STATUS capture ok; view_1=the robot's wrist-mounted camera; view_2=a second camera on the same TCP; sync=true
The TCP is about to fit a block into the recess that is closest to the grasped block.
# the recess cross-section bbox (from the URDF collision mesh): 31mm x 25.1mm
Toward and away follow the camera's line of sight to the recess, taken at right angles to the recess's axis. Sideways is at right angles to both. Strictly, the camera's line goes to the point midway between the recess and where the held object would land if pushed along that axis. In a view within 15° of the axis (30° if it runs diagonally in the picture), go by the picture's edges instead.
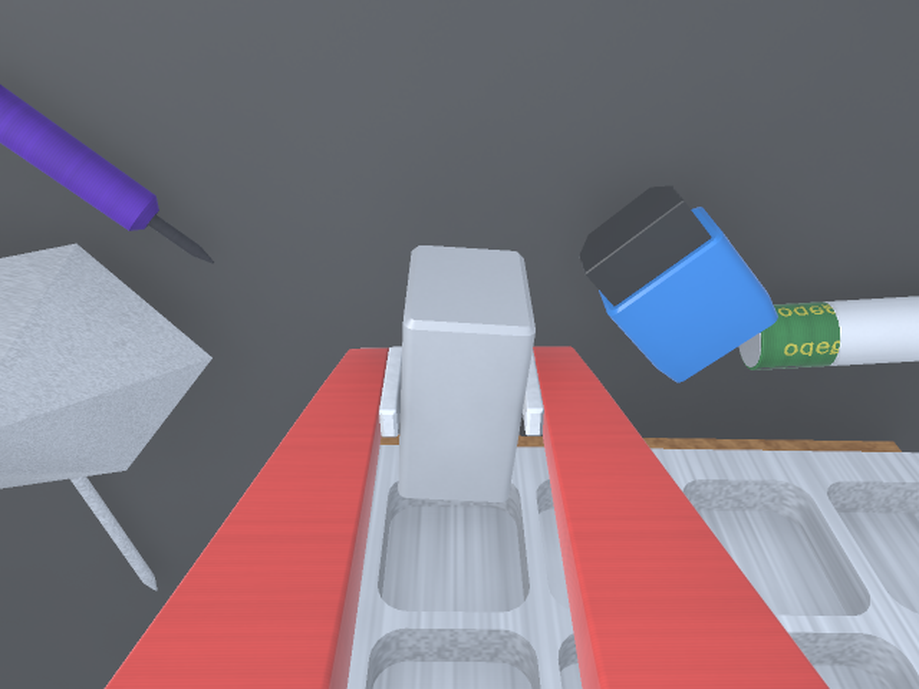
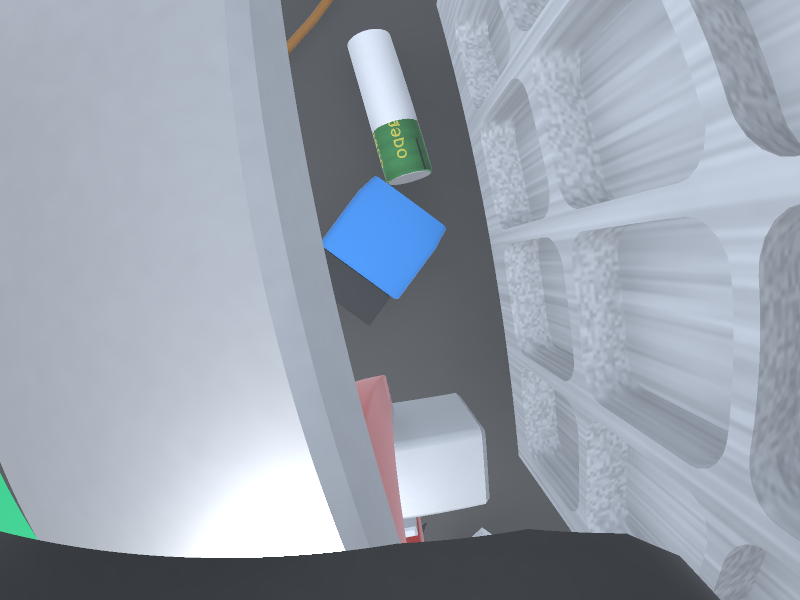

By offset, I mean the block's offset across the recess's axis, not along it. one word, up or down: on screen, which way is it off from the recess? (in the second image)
up
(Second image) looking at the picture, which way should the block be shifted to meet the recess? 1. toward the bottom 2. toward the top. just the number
1
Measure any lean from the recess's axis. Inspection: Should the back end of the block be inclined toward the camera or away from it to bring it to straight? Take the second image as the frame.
The back end should be inclined 3° away from the camera.
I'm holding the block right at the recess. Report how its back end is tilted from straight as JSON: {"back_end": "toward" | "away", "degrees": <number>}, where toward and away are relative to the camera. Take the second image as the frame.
{"back_end": "toward", "degrees": 3}
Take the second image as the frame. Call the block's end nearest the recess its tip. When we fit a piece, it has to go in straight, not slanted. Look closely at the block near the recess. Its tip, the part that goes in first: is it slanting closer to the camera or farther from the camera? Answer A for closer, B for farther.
B
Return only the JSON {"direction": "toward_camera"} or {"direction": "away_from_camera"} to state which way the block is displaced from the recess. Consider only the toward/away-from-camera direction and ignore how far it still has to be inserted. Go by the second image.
{"direction": "away_from_camera"}
